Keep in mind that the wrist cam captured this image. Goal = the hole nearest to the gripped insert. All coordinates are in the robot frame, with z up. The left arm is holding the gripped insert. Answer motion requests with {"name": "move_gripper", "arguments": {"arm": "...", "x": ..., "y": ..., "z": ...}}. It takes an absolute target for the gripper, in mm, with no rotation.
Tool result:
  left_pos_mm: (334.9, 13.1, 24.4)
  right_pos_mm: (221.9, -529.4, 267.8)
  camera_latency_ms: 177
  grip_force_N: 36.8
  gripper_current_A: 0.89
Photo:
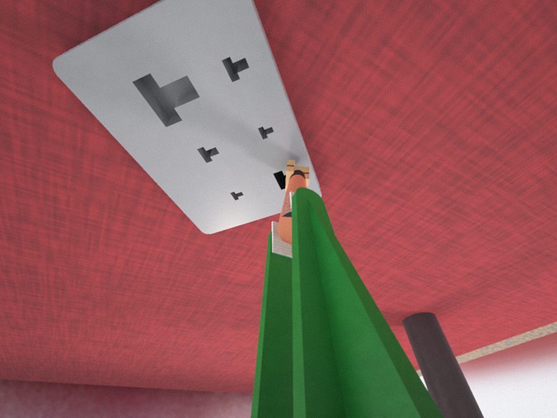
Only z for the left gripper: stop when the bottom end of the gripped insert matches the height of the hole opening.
{"name": "move_gripper", "arguments": {"arm": "left", "x": 334.9, "y": 13.1, "z": 20.9}}

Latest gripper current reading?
0.89 A
